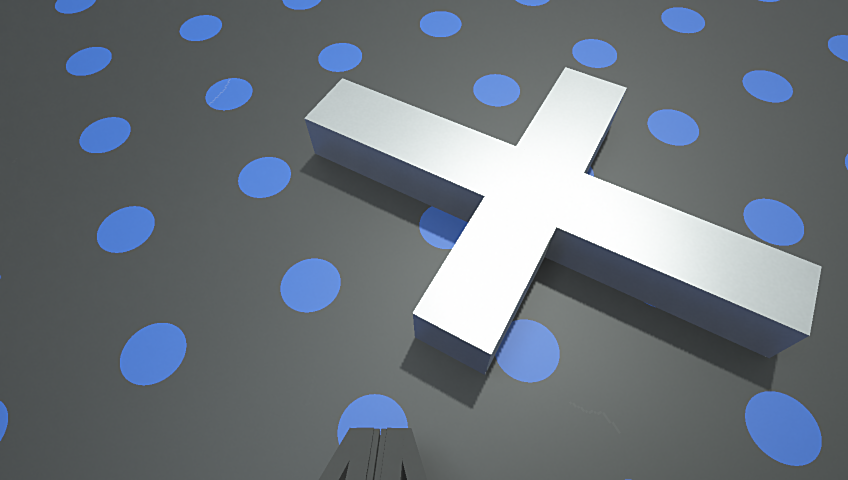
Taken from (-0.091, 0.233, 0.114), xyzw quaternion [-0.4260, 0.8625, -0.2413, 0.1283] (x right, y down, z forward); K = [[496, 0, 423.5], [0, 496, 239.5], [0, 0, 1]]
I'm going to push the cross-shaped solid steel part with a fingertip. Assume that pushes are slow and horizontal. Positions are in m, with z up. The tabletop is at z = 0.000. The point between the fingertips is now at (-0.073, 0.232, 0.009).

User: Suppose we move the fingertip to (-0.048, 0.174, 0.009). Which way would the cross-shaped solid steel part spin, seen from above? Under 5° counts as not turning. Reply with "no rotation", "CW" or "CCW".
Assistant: no rotation

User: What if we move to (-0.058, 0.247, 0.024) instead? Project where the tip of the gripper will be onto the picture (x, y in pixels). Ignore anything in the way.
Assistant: (255, 426)

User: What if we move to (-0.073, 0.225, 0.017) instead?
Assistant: (407, 427)
